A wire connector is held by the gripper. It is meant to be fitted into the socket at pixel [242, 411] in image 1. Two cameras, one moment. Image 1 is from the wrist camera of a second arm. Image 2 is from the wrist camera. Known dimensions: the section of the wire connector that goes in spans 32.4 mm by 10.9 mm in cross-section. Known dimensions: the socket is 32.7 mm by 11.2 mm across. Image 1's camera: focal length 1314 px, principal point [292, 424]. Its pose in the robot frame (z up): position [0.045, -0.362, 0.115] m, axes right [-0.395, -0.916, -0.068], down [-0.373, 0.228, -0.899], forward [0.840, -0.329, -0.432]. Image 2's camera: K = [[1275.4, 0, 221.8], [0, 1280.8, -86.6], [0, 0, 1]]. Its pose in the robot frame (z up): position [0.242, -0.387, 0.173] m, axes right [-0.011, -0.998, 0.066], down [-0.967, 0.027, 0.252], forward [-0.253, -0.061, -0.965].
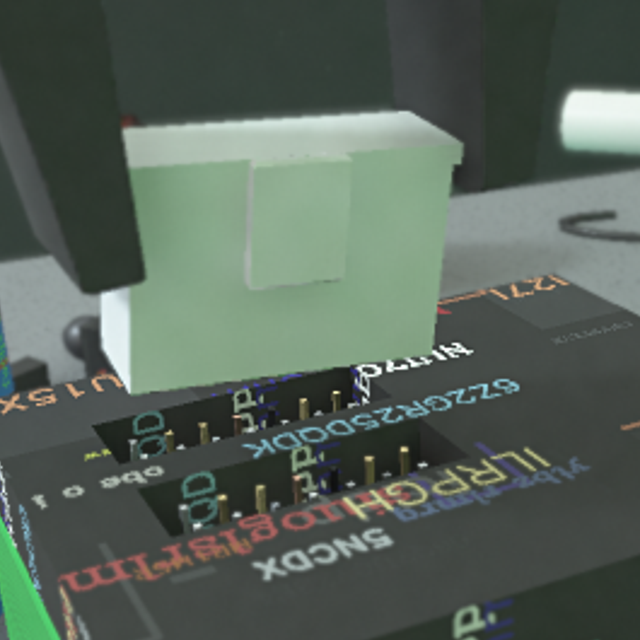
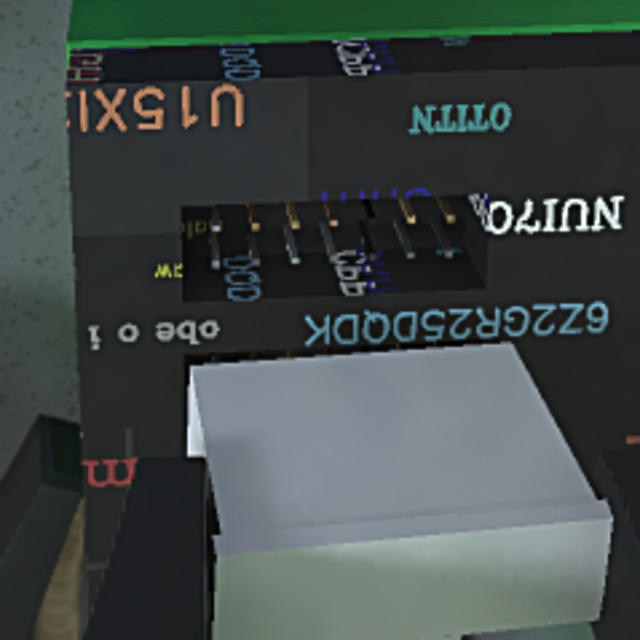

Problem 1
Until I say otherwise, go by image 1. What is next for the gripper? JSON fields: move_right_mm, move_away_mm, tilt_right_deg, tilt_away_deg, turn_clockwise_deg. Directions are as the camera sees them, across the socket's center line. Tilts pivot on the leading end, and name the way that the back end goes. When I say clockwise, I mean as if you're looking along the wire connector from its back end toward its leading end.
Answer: {"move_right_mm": -3.3, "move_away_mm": 9.8, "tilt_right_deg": -6, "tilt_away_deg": 4, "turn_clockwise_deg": -2}
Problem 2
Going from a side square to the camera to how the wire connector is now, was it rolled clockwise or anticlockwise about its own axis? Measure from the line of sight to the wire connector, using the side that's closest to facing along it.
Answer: Anticlockwise
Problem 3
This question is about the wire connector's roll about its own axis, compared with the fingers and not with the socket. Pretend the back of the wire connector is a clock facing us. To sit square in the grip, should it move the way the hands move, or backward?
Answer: It should move backward, 2.8°.
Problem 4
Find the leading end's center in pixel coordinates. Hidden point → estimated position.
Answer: [268, 353]
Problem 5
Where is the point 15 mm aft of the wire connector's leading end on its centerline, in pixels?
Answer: [274, 215]
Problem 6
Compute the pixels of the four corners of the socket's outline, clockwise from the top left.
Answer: [91, 425], [351, 364], [393, 397], [119, 465]
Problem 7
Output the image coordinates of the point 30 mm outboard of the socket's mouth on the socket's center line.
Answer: [218, 150]
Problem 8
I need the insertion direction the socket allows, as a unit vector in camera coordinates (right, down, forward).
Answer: [0.07, 0.90, 0.43]
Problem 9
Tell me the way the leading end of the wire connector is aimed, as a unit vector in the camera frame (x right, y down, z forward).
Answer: [-0.05, 0.87, 0.49]
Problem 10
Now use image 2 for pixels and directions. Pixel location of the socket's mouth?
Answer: [336, 248]
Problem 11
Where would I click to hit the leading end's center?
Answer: [349, 397]
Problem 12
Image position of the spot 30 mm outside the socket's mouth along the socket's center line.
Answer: [390, 430]
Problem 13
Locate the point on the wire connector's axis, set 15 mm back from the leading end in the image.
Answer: [390, 515]
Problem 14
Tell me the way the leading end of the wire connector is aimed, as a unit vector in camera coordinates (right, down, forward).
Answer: [-0.15, -0.35, 0.93]
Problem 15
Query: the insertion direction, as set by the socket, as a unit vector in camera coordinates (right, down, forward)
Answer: [-0.07, -0.25, 0.97]
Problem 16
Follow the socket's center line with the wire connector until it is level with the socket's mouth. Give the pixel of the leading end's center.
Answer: [333, 334]
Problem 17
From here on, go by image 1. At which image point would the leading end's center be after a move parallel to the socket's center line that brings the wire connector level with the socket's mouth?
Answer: [276, 446]
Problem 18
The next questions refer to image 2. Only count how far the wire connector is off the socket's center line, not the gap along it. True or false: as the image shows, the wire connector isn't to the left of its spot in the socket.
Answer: False
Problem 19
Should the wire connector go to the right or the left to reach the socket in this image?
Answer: The right
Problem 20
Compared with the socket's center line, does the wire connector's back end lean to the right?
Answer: Yes
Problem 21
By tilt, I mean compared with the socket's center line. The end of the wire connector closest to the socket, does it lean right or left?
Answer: It leans left.
